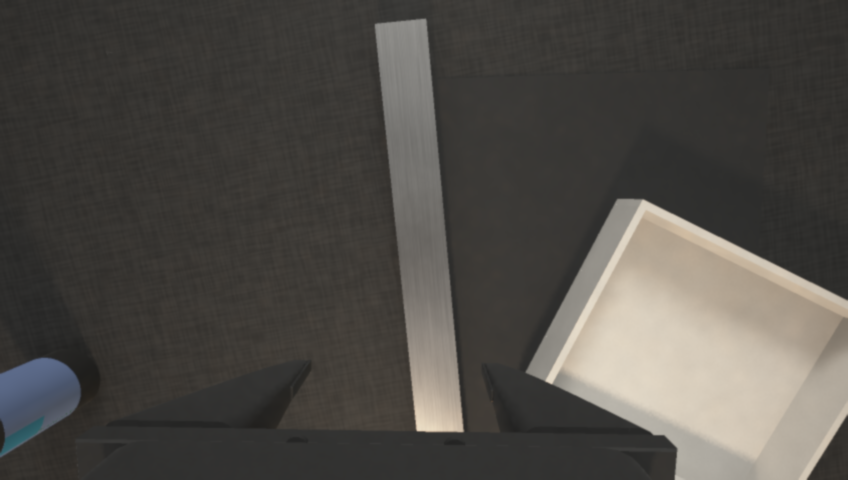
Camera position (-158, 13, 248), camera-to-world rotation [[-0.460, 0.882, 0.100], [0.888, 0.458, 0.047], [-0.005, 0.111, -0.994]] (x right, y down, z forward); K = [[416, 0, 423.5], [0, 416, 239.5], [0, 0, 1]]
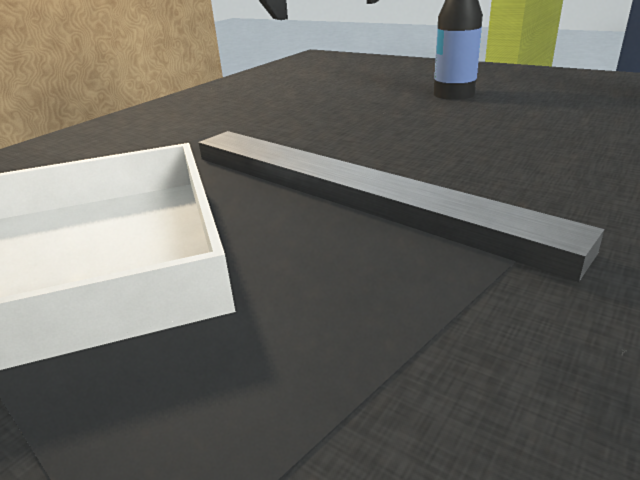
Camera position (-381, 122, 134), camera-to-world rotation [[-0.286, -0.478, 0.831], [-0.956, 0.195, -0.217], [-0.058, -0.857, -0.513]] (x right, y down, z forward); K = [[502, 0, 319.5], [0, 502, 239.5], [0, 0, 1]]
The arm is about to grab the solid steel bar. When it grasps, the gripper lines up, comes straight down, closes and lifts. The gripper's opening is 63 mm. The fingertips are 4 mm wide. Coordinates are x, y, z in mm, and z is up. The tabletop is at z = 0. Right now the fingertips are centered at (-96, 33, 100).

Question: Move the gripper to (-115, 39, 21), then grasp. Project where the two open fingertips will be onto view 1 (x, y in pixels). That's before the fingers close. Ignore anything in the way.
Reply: (375, 283) and (488, 285)

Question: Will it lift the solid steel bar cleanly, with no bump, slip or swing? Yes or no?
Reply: No
